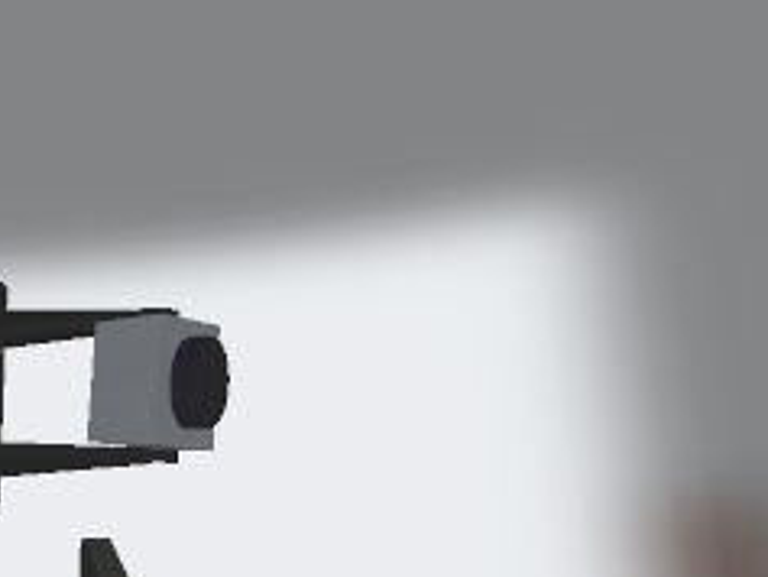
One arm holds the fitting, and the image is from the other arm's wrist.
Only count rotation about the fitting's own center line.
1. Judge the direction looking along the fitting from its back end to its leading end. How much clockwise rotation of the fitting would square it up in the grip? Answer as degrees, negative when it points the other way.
3
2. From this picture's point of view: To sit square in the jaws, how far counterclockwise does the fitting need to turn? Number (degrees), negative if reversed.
3
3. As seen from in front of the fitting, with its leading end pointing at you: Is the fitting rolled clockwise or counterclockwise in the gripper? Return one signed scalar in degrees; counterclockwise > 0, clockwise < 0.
-3
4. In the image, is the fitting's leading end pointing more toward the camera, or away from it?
Toward
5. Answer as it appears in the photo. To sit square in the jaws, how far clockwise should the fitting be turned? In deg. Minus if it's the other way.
-3
